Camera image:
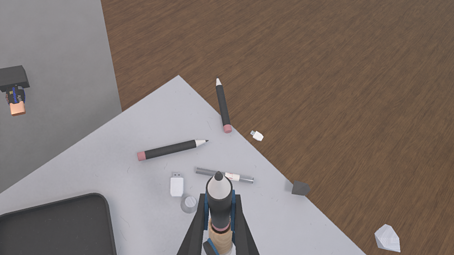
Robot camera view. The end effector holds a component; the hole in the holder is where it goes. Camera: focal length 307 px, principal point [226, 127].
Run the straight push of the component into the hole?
Not yet. Swing the component's tail end 17 degrees to the far side, pivoting on its leading end. Then slide it straight in.

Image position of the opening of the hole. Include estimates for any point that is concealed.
[220, 223]

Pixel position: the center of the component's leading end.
[220, 222]

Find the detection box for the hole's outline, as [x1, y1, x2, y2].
[210, 214, 230, 233]

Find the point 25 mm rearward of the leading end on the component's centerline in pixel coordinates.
[220, 215]

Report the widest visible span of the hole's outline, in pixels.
20

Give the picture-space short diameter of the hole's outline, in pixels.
18

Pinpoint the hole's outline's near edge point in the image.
[220, 233]

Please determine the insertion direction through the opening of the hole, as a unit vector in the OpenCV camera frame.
[-0.03, 0.71, 0.71]

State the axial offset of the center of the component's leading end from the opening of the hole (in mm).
2.0

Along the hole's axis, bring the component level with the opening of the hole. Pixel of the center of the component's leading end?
[220, 223]
